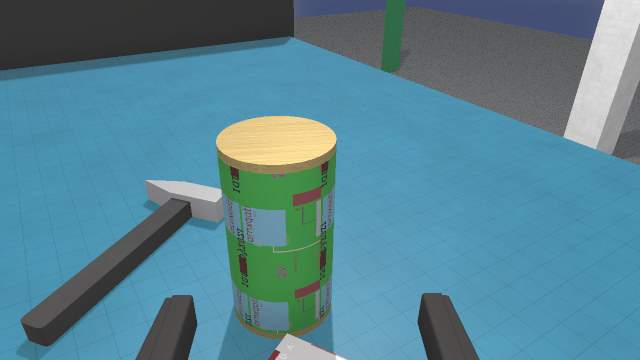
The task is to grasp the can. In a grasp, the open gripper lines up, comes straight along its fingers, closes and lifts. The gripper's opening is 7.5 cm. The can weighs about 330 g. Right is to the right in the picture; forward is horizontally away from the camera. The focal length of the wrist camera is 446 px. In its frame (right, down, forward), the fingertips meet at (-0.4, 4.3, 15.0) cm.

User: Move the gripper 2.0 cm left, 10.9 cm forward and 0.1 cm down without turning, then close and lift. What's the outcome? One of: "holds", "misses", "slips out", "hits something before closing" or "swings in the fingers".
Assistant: holds
